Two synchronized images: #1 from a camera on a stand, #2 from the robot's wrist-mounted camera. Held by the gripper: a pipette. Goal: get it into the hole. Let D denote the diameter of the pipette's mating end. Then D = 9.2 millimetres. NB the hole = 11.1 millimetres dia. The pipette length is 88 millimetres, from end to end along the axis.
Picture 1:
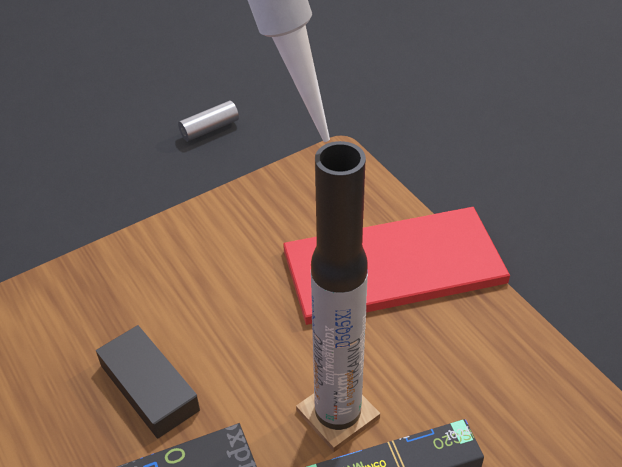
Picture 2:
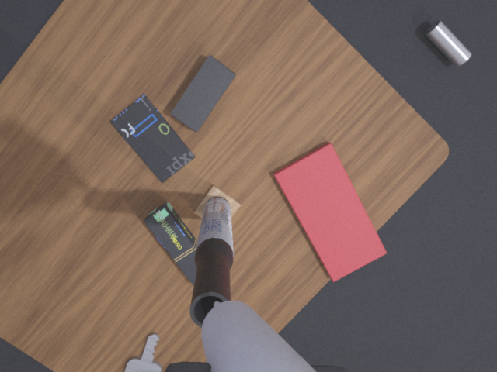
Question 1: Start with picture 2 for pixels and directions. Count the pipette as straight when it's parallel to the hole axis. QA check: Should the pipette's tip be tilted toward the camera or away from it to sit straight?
The tip should be tilted 20° toward the camera.
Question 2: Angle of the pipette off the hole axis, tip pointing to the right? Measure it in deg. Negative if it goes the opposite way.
-6
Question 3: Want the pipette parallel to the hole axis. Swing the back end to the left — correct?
Yes
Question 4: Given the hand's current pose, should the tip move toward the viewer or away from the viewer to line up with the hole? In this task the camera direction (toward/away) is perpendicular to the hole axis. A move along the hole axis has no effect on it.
Away
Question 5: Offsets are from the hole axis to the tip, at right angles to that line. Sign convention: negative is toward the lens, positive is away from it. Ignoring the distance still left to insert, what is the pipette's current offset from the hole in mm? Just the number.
-4.5
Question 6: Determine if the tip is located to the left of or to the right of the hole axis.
Right
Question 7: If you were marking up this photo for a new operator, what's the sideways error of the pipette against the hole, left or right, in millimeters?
Right, 1.9 mm
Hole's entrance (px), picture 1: [340, 157]
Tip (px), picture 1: [326, 140]
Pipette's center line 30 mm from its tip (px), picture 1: [291, 38]
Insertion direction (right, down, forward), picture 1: [0.02, 0.69, 0.73]
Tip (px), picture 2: [216, 304]
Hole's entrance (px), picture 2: [210, 311]
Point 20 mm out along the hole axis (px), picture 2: [207, 349]
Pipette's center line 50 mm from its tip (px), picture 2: [243, 352]
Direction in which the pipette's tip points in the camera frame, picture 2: [-0.18, 0.13, 0.97]
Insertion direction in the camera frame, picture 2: [-0.06, -0.21, 0.98]
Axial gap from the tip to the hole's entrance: 3.5 mm
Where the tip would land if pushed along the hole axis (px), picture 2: [216, 298]
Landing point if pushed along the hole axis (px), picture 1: [326, 149]
